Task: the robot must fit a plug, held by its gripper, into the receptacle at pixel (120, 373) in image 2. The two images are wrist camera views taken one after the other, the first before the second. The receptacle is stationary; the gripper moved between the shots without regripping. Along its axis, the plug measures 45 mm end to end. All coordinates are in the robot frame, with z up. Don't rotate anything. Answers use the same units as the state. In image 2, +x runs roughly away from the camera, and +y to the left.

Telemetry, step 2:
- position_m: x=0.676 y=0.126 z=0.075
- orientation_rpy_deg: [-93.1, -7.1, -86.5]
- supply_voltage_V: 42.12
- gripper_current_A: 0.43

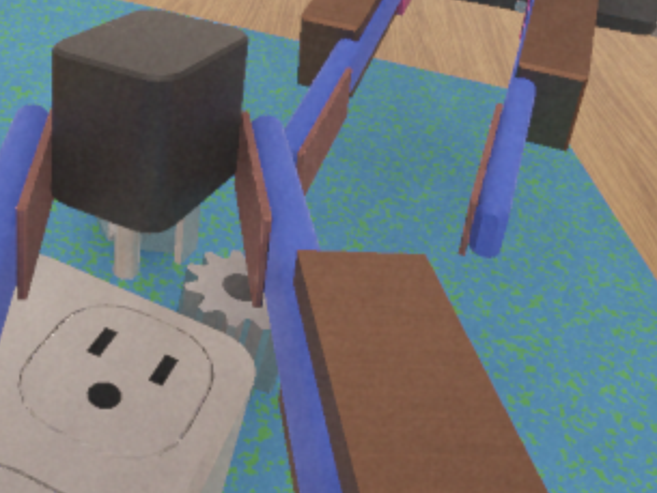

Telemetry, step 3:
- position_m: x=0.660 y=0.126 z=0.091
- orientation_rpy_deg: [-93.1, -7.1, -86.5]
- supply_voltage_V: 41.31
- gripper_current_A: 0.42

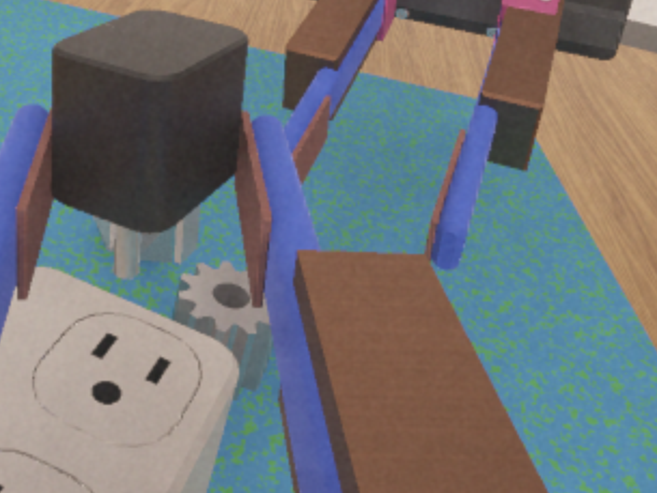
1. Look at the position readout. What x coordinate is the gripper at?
0.660

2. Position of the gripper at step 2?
x=0.676 y=0.126 z=0.075

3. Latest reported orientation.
[-93.1, -7.1, -86.5]

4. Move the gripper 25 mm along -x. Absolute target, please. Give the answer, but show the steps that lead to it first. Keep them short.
Now at x=0.660 y=0.126 z=0.091
Move by x=-0.025 y=0.000 z=0.000
x: 0.660 - 0.025 = 0.635
y: 0.126 + 0.000 = 0.126
z: 0.091 + 0.000 = 0.091
Final answer: x=0.635 y=0.126 z=0.091
